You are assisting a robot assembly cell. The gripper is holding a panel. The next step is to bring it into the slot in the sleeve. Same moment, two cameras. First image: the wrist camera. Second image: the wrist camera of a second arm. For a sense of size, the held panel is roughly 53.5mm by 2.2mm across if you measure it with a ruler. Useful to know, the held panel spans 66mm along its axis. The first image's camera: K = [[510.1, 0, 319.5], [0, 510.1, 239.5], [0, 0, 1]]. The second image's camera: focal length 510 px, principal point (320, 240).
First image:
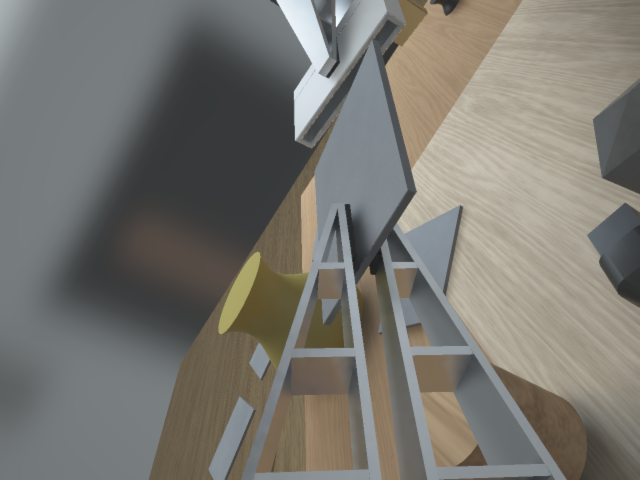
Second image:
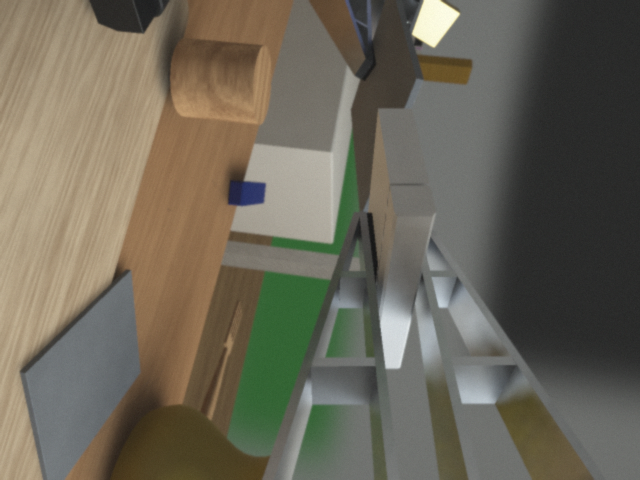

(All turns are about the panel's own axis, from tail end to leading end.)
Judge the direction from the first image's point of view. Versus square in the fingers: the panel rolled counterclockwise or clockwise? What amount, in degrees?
Clockwise, 16.6°
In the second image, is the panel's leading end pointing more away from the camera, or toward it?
Toward
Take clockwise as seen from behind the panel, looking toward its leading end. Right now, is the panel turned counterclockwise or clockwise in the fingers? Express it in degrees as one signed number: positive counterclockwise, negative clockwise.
-16.6
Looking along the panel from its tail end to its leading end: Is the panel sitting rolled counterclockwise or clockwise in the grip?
Clockwise
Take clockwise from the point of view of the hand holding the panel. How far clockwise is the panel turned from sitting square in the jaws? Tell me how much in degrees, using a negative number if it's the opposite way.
16.6
